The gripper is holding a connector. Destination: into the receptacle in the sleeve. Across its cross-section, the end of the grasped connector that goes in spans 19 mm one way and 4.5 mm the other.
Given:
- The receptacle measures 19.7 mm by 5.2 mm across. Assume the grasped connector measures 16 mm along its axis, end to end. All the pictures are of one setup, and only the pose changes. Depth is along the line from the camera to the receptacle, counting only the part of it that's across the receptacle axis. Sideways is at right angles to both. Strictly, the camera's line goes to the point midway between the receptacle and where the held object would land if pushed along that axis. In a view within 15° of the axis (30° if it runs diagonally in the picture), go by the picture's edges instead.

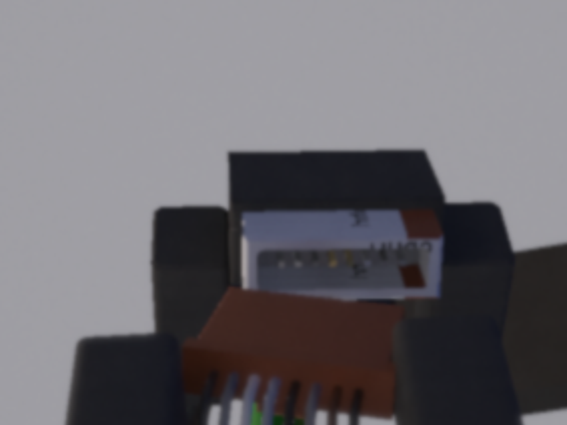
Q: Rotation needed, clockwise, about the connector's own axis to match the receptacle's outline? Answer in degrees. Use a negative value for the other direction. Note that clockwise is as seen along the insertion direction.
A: -1

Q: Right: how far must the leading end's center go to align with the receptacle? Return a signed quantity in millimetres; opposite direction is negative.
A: +4

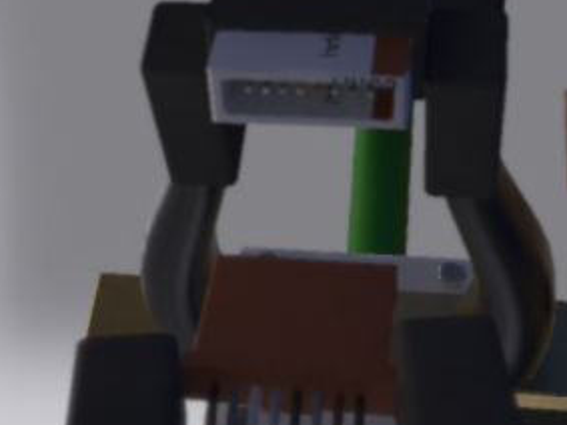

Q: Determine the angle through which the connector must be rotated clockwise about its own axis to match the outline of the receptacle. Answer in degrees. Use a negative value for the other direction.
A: 0

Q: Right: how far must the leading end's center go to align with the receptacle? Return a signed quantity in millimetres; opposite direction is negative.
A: -3

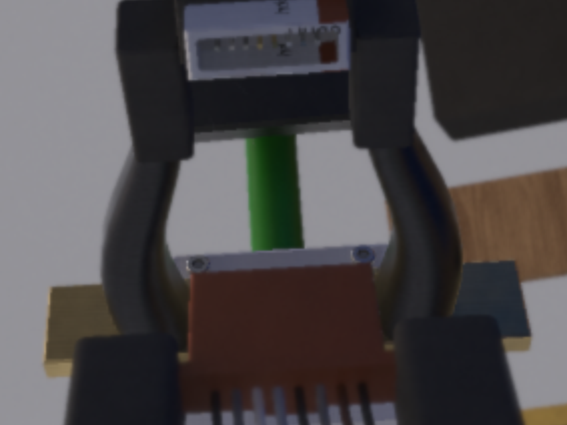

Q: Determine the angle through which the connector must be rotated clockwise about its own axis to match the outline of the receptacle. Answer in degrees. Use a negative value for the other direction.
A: 0

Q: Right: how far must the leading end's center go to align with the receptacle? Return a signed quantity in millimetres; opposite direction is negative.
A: 0

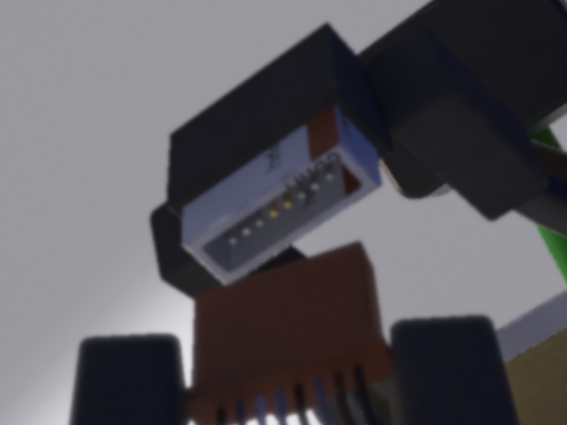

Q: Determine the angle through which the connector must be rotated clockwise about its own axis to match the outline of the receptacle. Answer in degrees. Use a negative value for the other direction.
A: -16

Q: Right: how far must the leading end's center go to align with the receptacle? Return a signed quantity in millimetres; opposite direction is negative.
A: 0

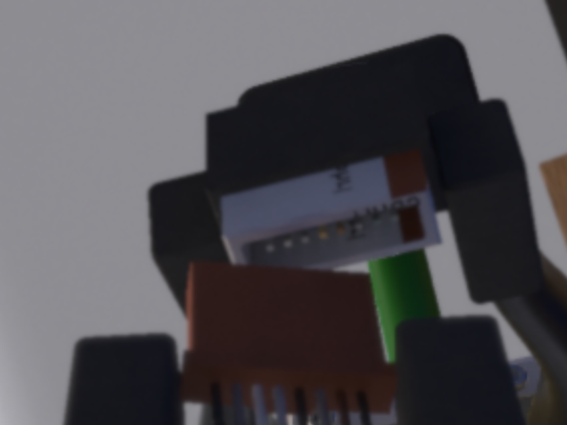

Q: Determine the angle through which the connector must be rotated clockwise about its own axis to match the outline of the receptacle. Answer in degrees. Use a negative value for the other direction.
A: -22

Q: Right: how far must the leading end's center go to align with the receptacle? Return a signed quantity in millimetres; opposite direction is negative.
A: +6

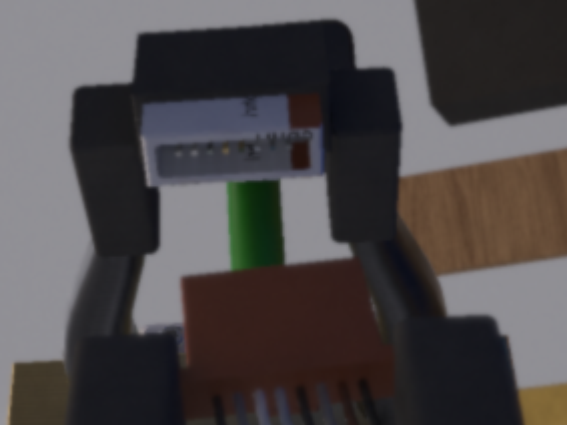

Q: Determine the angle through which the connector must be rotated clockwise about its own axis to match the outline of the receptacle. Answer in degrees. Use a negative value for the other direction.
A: 0

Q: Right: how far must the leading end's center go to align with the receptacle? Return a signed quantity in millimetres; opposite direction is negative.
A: -4

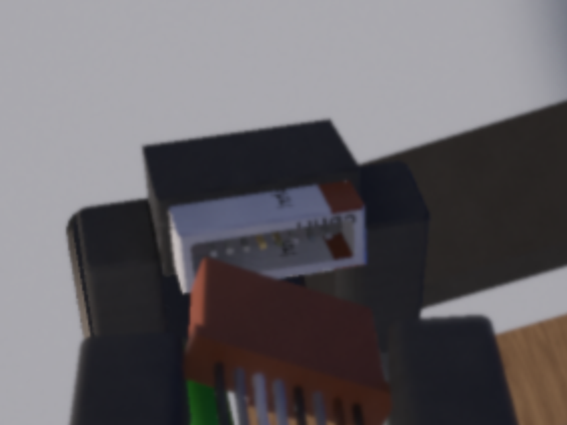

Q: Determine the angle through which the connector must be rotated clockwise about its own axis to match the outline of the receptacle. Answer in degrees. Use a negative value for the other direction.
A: -24

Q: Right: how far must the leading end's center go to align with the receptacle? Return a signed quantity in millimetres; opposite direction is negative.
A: +1

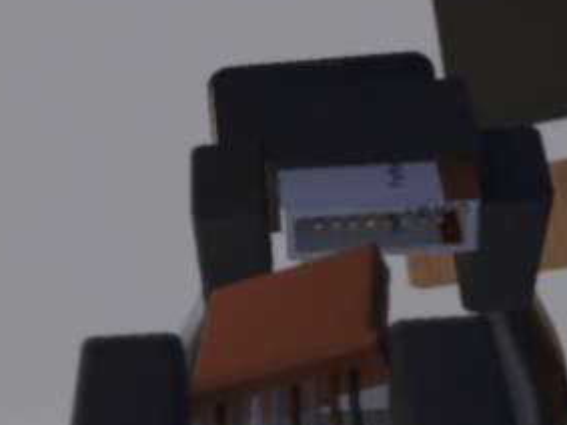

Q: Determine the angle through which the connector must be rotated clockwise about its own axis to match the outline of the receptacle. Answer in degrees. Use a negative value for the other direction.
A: +23

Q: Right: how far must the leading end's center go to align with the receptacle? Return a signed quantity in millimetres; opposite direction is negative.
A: +9
